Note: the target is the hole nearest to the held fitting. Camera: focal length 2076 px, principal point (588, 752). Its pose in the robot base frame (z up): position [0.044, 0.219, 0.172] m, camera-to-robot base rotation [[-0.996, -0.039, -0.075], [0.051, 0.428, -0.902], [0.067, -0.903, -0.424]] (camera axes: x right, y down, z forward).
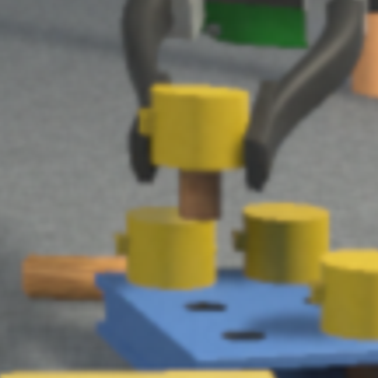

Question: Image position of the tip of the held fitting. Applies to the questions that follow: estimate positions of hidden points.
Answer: (200, 218)
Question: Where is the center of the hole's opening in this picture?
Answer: (205, 306)
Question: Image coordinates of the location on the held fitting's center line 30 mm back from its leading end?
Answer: (200, 112)
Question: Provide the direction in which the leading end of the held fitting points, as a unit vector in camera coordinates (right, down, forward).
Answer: [-0.07, 0.92, 0.38]
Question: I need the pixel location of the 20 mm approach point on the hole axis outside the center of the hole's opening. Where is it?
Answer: (204, 240)
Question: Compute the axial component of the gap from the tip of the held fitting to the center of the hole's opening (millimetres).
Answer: 27.7 mm
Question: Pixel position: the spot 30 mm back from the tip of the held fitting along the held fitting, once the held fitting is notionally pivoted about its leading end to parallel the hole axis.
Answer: (199, 113)
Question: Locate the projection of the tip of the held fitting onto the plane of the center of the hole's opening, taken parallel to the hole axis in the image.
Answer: (201, 311)
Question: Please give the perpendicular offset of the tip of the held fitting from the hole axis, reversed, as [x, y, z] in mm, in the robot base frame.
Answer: [-0.5, -5.8, 0.0]
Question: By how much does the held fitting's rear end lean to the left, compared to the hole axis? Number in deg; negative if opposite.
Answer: -1
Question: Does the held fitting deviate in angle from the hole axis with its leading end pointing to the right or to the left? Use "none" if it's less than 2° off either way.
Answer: none
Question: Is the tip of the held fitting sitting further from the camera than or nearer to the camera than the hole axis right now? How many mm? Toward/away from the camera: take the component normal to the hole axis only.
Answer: Unclear from this view: somewhere between 14.0 mm nearer and 5.0 mm further. I'd look again from closer, or from another side.
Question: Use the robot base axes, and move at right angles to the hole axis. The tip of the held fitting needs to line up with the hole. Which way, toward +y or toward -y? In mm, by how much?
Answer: Hard to tell from this view: probably between 10.0 mm -y and 8.0 mm +y. A closer look or another angle would help.
